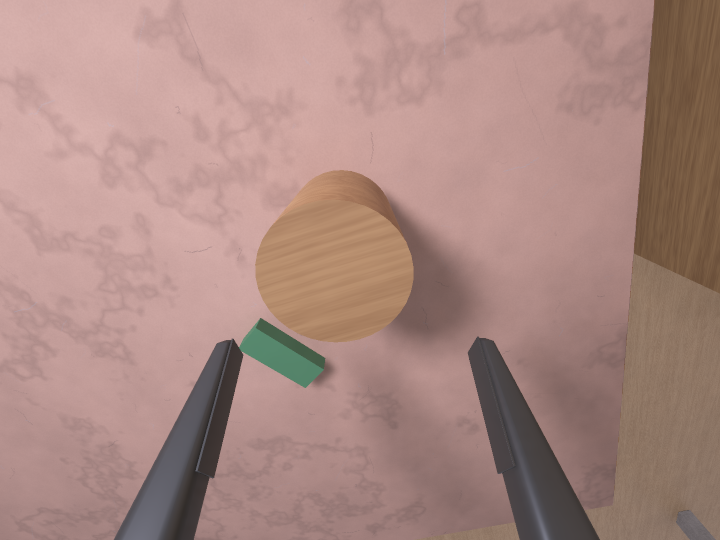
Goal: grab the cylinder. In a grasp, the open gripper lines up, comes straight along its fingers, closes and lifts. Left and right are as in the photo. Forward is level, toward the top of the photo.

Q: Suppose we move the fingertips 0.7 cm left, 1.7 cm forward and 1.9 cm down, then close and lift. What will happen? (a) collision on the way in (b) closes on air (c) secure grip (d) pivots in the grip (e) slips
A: c

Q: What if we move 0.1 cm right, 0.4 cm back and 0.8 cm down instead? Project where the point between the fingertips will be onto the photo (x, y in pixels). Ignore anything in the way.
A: [358, 341]

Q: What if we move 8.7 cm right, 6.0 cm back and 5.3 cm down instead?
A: [495, 367]
